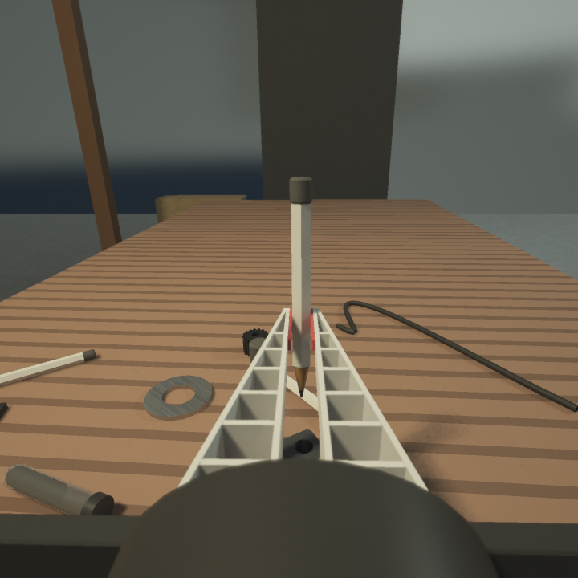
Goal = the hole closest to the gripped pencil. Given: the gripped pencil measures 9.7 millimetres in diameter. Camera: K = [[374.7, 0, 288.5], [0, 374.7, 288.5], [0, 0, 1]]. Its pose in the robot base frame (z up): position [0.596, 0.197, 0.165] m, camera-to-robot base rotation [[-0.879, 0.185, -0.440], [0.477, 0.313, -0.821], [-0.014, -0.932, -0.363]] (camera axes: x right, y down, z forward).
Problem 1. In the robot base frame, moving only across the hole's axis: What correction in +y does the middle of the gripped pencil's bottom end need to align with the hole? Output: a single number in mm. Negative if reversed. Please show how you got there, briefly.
Move right ≈ 1.2 mm, along [-0.86, 0.51, 0.00]
Move away from the camera ≈ 4.6 mm, along [-0.51, -0.86, 0.00]
y: 1.2 × 0.51 + 4.6 × -0.86 = -3.3 mm
Answer: -3.3
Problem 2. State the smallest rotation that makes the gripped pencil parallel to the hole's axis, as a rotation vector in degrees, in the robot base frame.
[-3, 2, 0]
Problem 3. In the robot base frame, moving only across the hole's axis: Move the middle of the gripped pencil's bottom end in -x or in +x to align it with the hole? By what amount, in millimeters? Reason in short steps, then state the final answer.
Move right ≈ 1.2 mm, along [-0.86, 0.51, 0.00]
Move away from the camera ≈ 4.6 mm, along [-0.51, -0.86, 0.00]
x: 1.2 × -0.86 + 4.6 × -0.51 = -3.4 mm
Answer: -x, 3.4 mm
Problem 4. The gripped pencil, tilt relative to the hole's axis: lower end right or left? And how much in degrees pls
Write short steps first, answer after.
Lower end at (301,397)
50 mm back along its center line: (301,304)
If it were straight, that would be at (301,306)
The difference has a component of 0.1 px right
At about 2.17 px/mm, that's 0.1 / 2.17 = 0.0 mm
Its rear end leans asin(0.0 / 50) = 0° that way
Answer: 0°
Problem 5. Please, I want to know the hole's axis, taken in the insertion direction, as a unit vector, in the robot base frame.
[0.00, 0.00, -1.00]
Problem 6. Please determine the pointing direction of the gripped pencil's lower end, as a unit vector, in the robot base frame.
[0.03, 0.05, -1.00]
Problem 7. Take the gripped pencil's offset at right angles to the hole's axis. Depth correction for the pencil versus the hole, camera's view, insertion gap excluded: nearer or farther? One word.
farther
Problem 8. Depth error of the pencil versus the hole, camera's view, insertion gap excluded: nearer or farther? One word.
nearer
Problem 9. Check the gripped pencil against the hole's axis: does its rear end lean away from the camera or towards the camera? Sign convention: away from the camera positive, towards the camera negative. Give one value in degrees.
3
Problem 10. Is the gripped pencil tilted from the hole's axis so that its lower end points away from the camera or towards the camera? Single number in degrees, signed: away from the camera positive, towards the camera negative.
-3
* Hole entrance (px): (303,446)
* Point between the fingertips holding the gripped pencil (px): (301,313)
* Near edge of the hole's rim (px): (303,453)
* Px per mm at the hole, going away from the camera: 1.4
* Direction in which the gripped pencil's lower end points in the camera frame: [0.01, 0.95, 0.31]
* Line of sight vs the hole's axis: 46°
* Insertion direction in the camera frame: [0.01, 0.93, 0.36]
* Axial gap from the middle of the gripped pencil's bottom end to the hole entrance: 36.3 mm
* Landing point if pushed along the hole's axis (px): (301,452)
